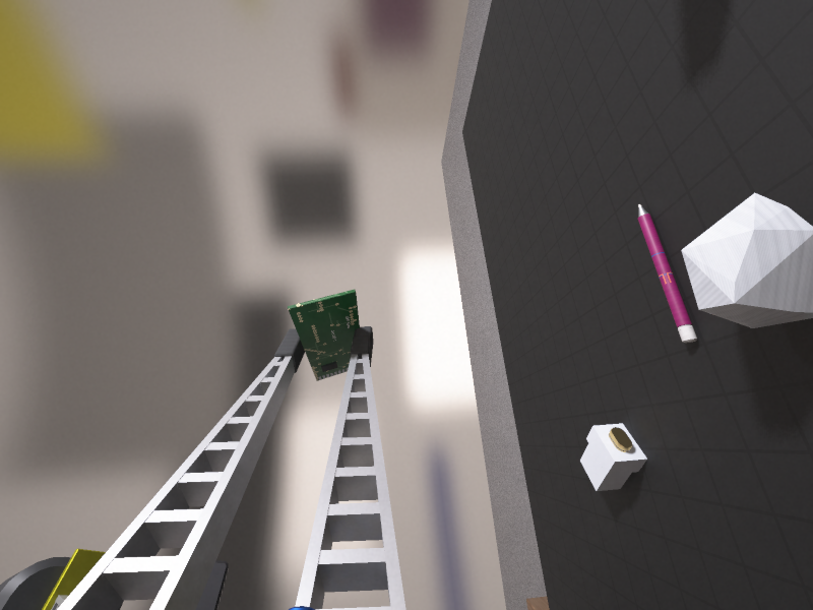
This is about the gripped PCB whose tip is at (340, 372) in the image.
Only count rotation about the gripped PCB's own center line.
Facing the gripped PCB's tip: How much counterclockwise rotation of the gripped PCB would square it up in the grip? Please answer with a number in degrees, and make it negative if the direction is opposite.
19
